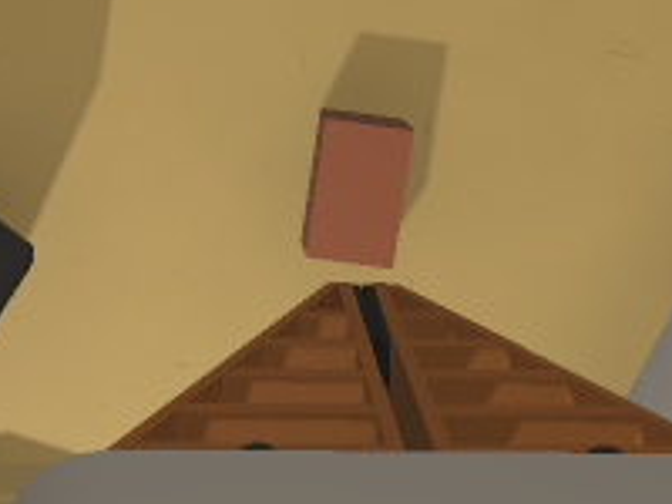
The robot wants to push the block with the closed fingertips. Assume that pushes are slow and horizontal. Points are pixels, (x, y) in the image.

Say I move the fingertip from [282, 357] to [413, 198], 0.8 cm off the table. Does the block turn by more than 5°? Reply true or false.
true
